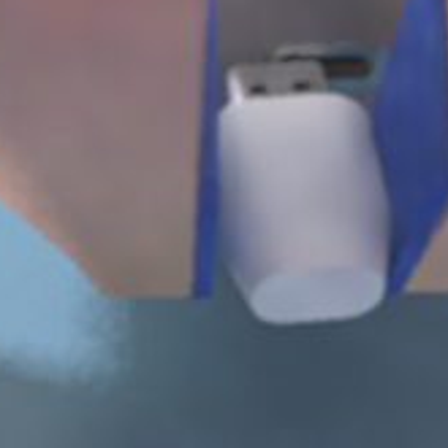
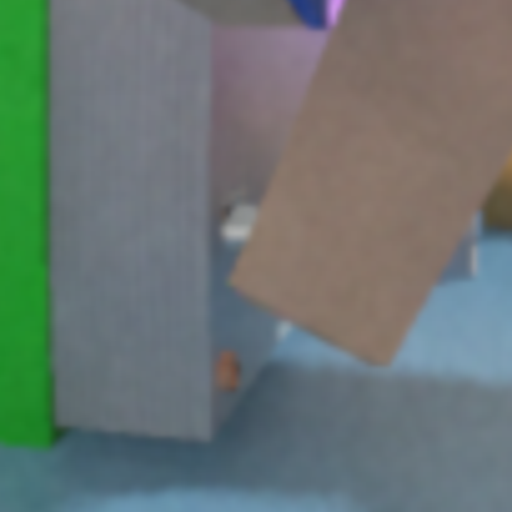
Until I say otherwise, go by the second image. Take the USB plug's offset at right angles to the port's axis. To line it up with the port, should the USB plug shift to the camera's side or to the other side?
the other side
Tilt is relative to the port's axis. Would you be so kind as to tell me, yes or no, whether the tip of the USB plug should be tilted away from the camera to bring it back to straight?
Yes
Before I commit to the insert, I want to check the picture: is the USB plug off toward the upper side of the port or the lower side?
It's off toward the lower side in the picture.
